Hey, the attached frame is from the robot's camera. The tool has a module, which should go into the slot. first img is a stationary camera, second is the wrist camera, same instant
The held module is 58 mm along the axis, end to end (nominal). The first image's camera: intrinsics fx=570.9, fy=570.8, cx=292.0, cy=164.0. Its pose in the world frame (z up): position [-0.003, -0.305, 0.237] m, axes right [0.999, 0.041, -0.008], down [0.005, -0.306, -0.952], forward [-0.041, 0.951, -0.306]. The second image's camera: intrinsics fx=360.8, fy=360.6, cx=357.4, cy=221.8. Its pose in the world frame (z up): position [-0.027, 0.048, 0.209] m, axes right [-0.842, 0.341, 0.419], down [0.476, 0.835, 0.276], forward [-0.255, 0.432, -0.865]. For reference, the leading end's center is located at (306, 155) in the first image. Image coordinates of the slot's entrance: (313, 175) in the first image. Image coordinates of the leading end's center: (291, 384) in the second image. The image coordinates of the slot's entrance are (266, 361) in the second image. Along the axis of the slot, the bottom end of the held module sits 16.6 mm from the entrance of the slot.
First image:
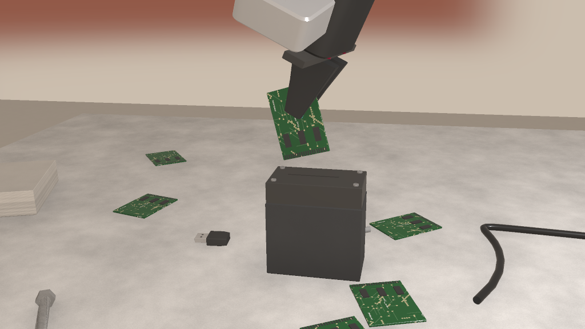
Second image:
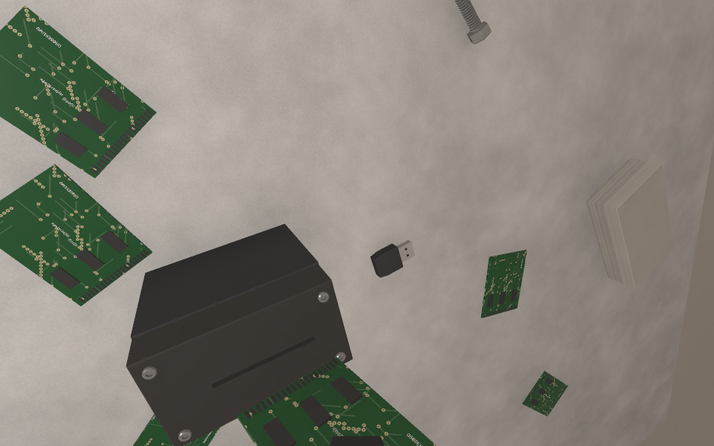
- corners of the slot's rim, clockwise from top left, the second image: (211, 384), (314, 335), (315, 339), (212, 388)
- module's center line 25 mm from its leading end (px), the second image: (333, 431)
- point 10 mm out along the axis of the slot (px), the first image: (313, 164)
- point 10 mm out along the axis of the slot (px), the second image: (271, 376)
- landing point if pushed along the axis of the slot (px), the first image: (306, 174)
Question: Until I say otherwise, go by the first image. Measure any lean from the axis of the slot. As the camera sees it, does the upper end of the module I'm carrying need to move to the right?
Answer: Yes
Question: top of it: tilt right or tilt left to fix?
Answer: right
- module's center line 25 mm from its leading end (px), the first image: (299, 126)
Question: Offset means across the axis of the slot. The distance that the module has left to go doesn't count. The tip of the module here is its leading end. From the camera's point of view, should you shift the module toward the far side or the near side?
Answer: The near side
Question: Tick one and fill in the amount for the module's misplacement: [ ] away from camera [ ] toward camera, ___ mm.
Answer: Away from camera, 2.9 mm
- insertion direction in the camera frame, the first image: [0.01, 0.95, 0.31]
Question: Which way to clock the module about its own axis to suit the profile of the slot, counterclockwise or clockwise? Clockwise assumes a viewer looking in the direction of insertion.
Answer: counterclockwise
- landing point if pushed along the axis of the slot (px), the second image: (281, 357)
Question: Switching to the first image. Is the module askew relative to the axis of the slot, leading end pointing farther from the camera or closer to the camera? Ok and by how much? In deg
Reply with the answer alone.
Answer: closer, 11 degrees
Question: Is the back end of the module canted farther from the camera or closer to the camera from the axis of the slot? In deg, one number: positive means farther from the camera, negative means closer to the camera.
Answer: 11
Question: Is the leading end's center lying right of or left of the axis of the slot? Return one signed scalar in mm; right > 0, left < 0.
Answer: -5.6
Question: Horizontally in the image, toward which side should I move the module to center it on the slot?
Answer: The right.
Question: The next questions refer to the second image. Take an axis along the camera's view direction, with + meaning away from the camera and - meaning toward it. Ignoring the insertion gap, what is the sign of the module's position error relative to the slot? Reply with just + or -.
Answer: +
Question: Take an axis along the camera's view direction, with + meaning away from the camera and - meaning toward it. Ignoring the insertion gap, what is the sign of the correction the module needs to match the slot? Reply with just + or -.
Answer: -
